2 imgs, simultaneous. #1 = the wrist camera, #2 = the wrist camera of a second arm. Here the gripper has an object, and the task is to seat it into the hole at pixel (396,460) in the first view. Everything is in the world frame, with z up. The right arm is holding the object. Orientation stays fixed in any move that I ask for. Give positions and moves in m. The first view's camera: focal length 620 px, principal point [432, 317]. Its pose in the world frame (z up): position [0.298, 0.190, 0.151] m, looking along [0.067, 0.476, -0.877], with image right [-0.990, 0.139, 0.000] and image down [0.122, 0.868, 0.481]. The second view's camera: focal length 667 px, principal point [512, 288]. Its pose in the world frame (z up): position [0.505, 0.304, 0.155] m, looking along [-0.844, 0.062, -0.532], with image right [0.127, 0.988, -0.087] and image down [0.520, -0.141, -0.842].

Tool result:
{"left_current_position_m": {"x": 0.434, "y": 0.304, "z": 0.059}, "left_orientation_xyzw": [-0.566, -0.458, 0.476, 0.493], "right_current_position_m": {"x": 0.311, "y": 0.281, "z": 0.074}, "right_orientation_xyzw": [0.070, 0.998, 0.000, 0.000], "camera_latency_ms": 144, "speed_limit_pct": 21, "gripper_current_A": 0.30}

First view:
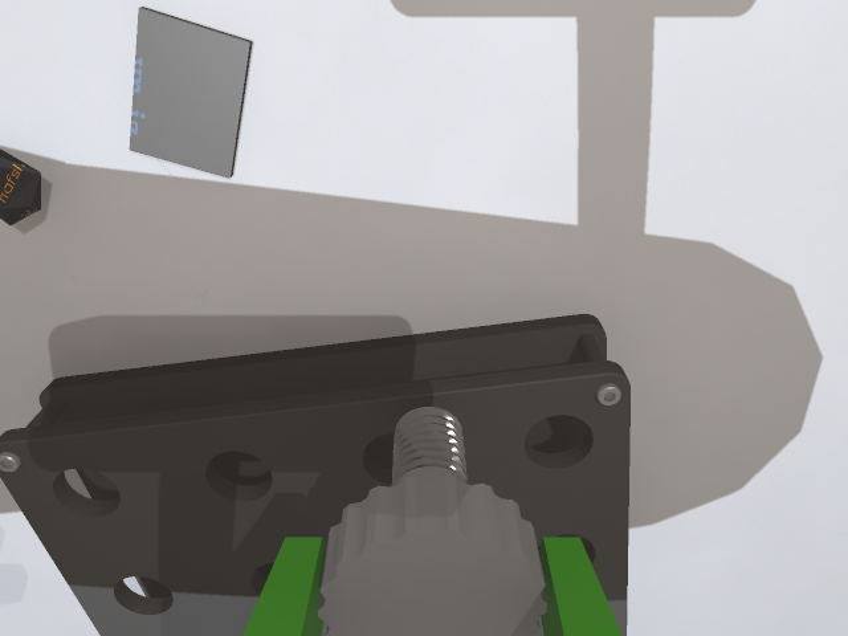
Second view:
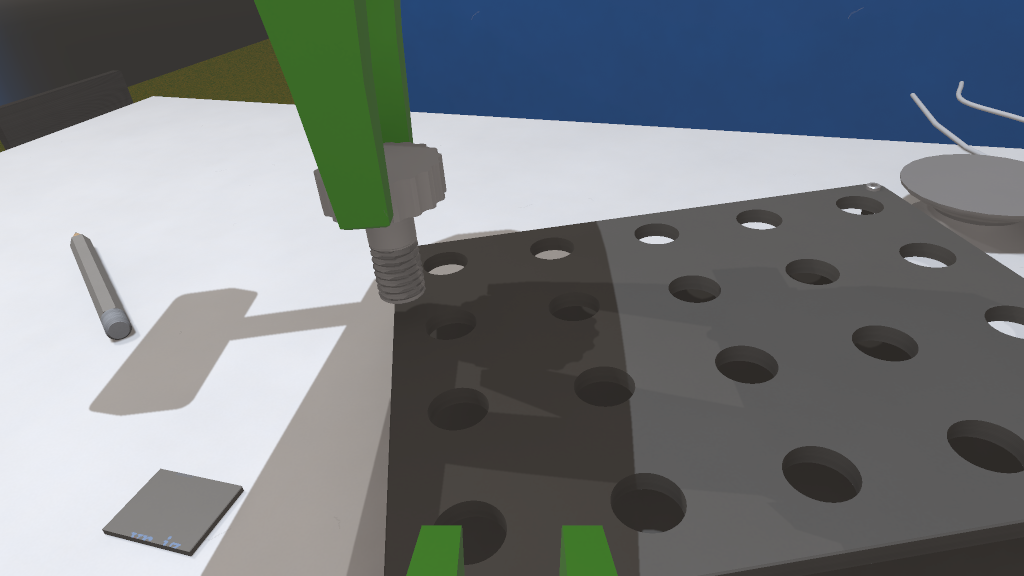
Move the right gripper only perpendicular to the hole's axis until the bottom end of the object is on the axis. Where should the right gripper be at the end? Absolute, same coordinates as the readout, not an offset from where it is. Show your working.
Now at {"x": 0.311, "y": 0.281, "z": 0.074}
Move by {"x": 0.010, "y": 0.015, "z": 0.000}
x: 0.311 + 0.010 = 0.321
y: 0.281 + 0.015 = 0.296
z: 0.074 + 0.000 = 0.074
Answer: {"x": 0.321, "y": 0.296, "z": 0.074}
